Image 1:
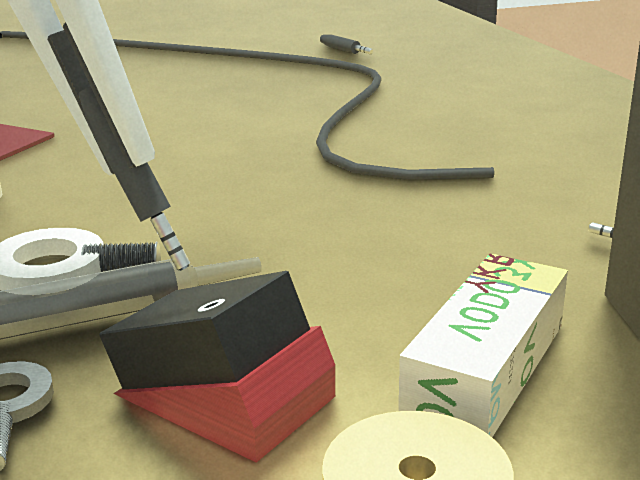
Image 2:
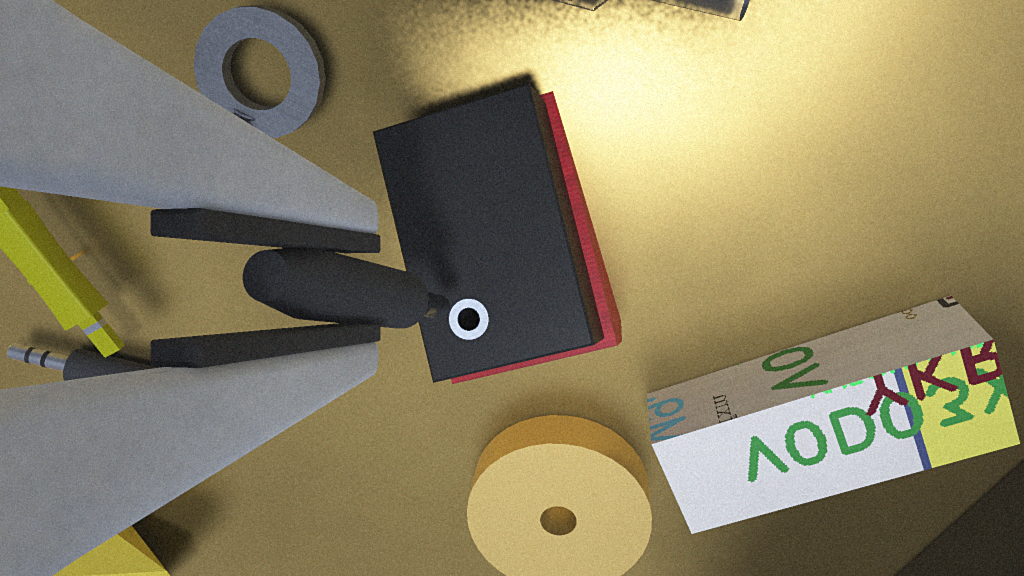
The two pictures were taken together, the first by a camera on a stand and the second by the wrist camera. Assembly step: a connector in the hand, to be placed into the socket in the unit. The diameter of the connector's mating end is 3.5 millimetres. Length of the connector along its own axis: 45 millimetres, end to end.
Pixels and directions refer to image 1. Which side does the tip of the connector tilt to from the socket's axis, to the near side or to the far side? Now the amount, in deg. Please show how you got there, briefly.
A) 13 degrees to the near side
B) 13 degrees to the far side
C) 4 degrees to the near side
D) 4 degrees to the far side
If it were straight, the connector would be seen about 81° from end-on
It's seen about 85° from end-on
Its rear end leans 85 - 81 = 4° to the far side, so its tip points to the near side
Answer: C

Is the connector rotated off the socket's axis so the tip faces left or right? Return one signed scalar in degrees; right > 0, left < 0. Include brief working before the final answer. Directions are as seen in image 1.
Tip at (184, 268)
30 mm back along its center line: (121, 151)
If it were straight, that would be at (135, 145)
The difference has a component of 14.5 px left
At about 4.51 px/mm, that's 14.5 / 4.51 = 3.2 mm
Its rear end leans asin(3.2 / 30) = 6° that way, so its tip points right
Answer: 6

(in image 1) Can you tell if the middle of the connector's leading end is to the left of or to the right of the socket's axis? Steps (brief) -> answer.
Tip at (184, 268), socket at (211, 305)
Gap along the axis ≈ 10.1 mm
Pushed straight in, it lands at (200, 308)
Its miss has a component of 10.7 px left
Scale that way ≈ 4.37 px/mm
Offset = 10.7 / 4.37 = 2.4 mm
Answer: left

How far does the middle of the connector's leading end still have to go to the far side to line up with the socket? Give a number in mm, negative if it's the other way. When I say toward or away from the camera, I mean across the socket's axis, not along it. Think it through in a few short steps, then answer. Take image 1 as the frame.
Image 1: tip at (184, 268), socket at (211, 305)
Image 2: tip at (440, 306), socket at (468, 319)
Let g be the gap along the axis, d the offset away from image 1's camera, and s the offset to the right in image 1
s ≈ -2.4 mm
In image 1 it looks 10.2 mm out along the axis: 0.98 g + 0.2 d = 10.2
In image 2 it looks -2.6 mm across the axis (down is positive): -0.82 d + 0.58 s = -2.6
Solving: g = 10.1 mm, d = 1.5 mm
Answer: -1.5
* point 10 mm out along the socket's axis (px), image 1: (195, 265)
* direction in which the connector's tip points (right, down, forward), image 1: [0.45, 0.88, 0.14]
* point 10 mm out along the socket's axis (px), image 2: (450, 322)
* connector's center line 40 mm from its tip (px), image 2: (296, 281)
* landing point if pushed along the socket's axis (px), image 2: (459, 304)
